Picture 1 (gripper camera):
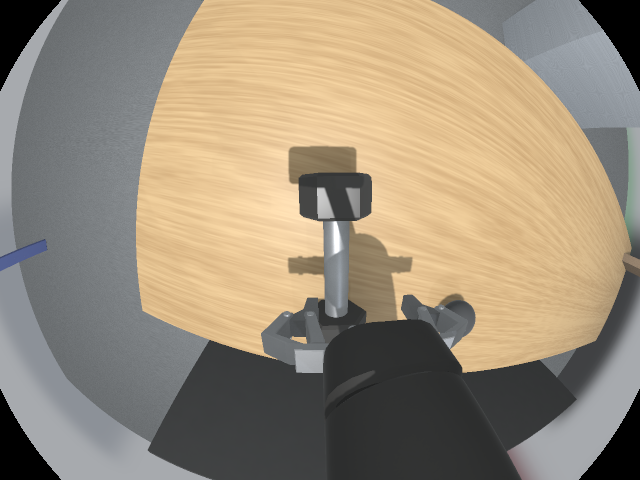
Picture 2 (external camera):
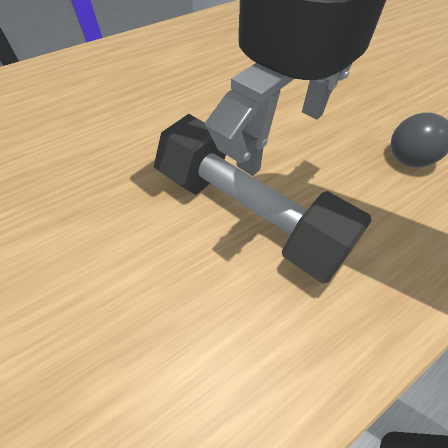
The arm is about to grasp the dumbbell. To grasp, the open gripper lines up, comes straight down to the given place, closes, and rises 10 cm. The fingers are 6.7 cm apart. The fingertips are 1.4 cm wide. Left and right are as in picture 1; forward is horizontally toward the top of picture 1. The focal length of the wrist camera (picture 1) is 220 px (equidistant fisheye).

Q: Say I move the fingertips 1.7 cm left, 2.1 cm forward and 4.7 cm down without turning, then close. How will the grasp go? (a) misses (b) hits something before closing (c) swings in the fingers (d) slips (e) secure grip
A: d
